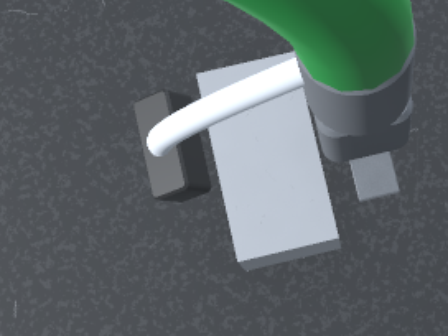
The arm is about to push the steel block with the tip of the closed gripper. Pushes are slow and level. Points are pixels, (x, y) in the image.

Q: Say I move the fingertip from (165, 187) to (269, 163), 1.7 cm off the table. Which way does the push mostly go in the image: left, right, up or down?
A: right

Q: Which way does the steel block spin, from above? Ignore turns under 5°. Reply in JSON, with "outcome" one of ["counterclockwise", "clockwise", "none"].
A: {"outcome": "none"}
